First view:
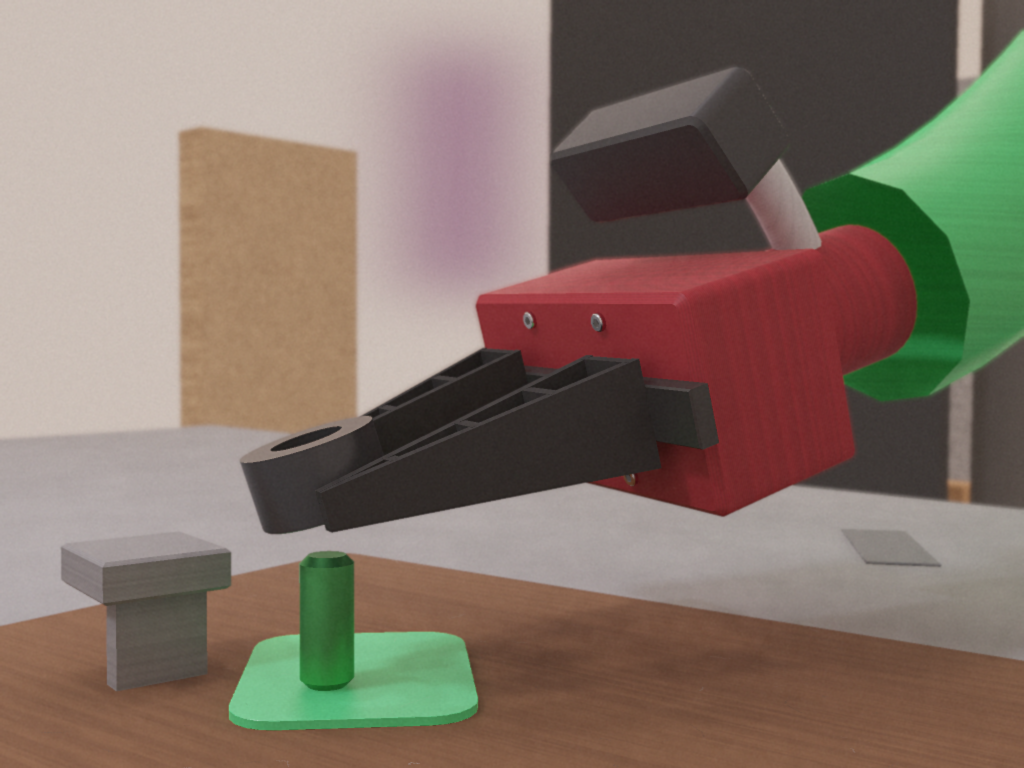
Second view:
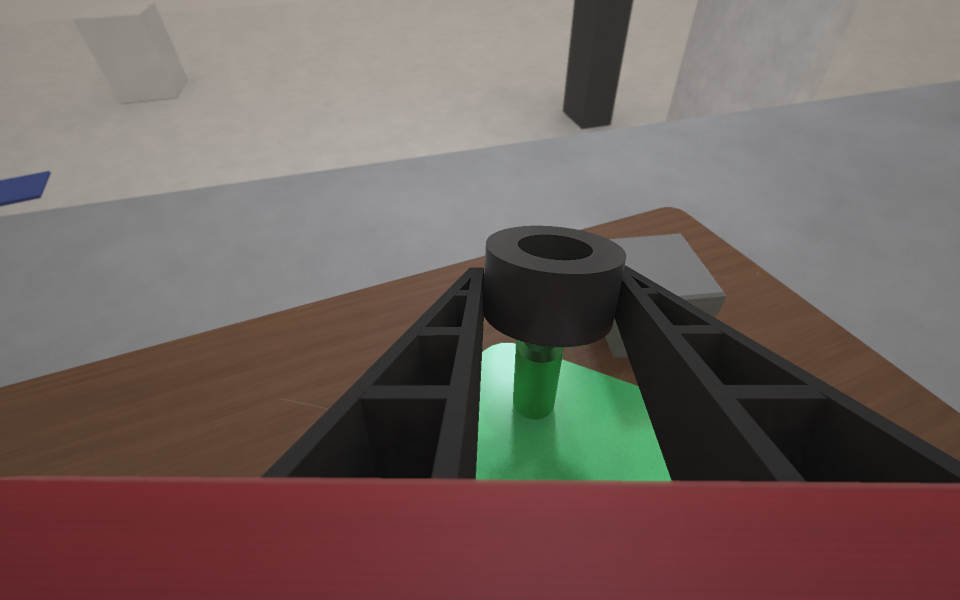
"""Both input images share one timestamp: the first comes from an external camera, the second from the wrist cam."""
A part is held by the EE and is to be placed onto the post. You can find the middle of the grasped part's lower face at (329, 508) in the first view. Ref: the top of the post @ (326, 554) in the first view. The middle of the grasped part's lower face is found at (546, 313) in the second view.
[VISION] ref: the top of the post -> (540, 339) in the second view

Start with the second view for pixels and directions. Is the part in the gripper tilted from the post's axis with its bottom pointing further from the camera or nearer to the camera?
Nearer
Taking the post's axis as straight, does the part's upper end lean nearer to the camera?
No
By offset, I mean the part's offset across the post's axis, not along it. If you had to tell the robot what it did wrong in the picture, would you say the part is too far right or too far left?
I'd say it's too far right.
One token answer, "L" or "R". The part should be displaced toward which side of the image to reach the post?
L
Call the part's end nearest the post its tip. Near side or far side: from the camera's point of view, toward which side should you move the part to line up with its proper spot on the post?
Far side
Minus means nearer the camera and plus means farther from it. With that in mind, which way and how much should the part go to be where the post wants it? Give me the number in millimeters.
+0.7 mm
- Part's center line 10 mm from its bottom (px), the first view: (316, 469)
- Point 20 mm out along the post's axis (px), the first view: (326, 472)
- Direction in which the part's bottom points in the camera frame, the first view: [0.28, 0.95, 0.15]
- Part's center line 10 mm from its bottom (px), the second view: (551, 277)
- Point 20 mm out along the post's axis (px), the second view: (546, 285)
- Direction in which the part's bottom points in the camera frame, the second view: [-0.05, 0.90, 0.43]
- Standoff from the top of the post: 11.1 mm
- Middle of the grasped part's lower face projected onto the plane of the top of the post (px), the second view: (543, 341)
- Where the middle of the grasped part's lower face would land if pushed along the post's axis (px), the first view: (329, 553)
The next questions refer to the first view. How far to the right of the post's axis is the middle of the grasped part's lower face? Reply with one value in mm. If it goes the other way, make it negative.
0.5
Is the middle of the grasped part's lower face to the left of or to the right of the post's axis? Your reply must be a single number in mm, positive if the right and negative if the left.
0.5
